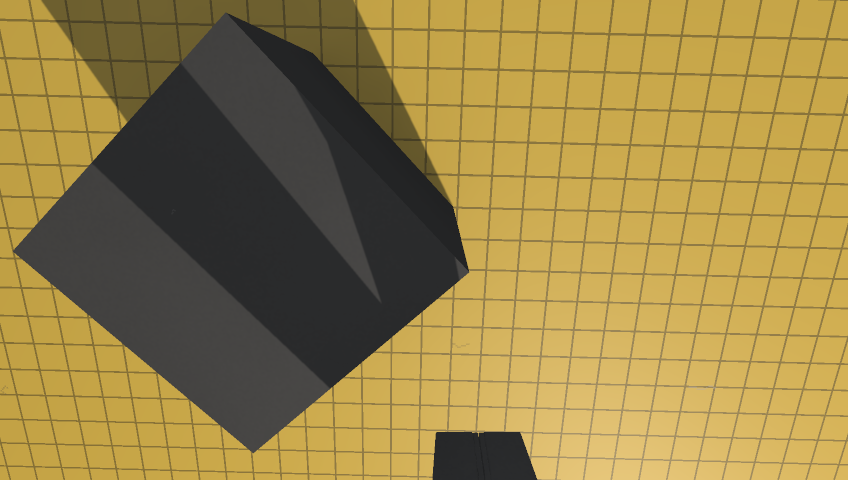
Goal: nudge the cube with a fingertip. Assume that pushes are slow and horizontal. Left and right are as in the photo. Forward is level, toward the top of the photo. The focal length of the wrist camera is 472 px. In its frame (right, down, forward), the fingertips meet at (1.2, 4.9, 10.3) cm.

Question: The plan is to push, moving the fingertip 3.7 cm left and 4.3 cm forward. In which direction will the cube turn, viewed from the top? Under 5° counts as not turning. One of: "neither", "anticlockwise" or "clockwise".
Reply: neither

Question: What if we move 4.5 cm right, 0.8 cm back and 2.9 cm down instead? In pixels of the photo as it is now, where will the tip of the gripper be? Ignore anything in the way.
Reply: (625, 413)
